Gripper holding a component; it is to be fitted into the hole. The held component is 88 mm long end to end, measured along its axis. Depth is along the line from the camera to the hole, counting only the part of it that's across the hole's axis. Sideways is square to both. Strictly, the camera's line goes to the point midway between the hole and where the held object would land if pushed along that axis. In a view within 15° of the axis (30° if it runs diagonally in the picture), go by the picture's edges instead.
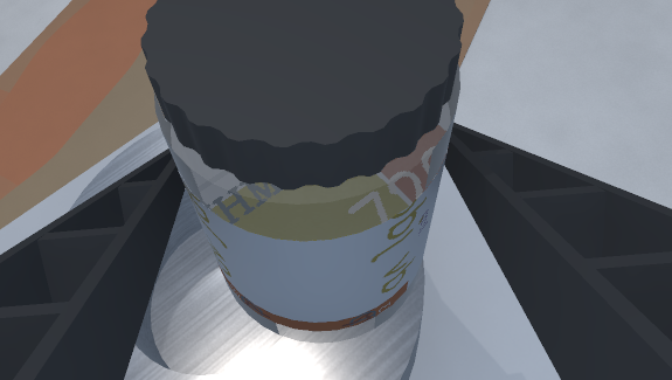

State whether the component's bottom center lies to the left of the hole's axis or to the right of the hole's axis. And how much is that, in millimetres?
right, 31.6 mm
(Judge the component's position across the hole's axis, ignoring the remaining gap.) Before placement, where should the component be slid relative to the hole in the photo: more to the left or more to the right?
It should be slid more to the left.
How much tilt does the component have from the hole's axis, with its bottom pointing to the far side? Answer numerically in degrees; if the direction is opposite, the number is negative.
-1.3
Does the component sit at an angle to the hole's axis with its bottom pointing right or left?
left
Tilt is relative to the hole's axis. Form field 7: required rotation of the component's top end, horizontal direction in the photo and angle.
Left, 4.9°
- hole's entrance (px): (212, 267)
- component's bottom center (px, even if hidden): (320, 241)
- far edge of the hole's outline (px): (180, 191)
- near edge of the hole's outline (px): (252, 361)
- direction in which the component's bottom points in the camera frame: [0.08, 0.63, 0.77]
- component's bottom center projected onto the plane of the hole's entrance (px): (322, 248)
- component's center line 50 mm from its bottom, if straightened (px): (296, 154)
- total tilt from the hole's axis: 5.0 deg
